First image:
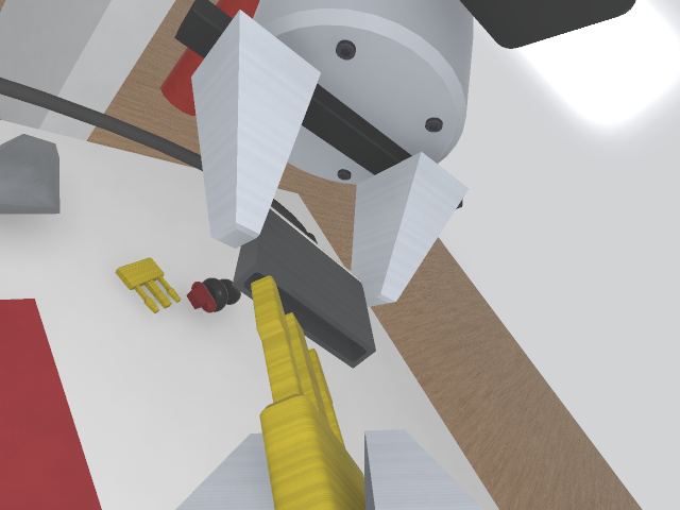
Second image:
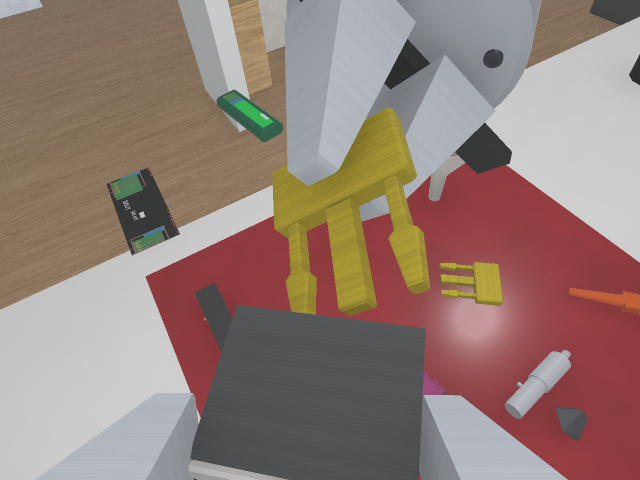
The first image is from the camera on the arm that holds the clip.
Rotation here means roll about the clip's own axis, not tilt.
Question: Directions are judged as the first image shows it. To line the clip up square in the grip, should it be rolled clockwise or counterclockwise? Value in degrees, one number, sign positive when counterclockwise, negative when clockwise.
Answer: -15

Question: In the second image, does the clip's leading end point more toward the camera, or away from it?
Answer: toward

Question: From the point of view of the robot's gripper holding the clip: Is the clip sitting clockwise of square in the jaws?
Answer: no
